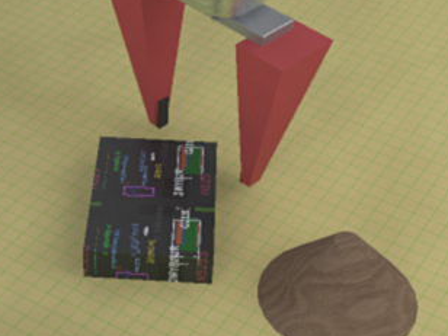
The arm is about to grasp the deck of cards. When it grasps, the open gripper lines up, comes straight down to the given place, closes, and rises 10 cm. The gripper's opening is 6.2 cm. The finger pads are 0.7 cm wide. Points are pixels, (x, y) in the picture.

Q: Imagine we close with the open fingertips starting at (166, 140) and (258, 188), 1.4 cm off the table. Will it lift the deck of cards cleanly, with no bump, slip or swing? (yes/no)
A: no
